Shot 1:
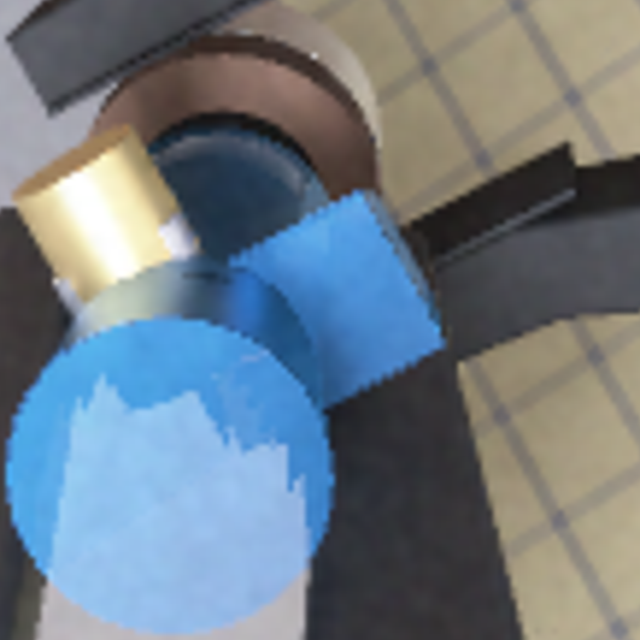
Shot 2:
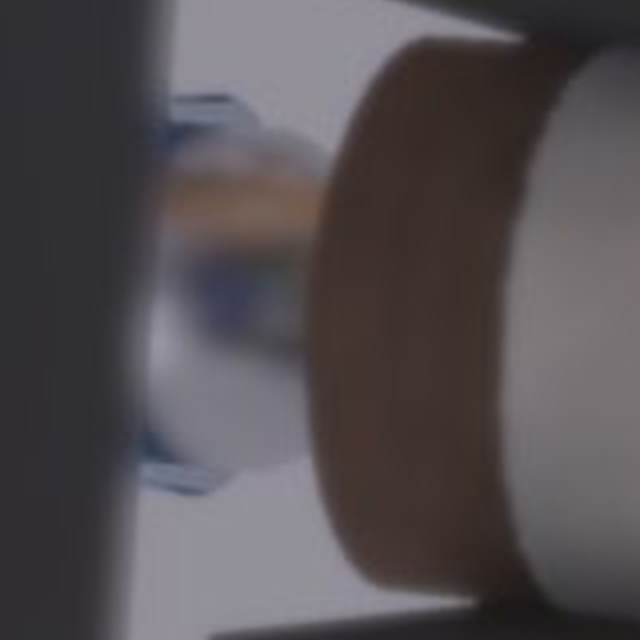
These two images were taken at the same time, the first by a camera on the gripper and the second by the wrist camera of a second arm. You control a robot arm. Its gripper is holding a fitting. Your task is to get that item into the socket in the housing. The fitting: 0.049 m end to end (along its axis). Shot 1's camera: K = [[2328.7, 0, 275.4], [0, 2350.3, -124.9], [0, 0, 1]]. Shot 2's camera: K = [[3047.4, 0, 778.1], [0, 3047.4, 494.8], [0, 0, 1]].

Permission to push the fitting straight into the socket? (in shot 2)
Yes. It's lined up and straight, so slide it straight in.
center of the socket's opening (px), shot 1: (224, 210)
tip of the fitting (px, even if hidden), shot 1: (222, 219)
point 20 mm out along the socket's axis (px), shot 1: (205, 291)
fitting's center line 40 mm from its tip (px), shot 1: (182, 415)
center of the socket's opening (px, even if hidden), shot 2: (422, 315)
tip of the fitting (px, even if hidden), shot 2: (360, 308)
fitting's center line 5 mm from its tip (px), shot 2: (253, 299)
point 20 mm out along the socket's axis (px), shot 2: (5, 278)
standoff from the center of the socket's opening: 3 mm
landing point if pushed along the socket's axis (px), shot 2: (422, 313)
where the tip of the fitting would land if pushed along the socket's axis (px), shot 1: (224, 209)
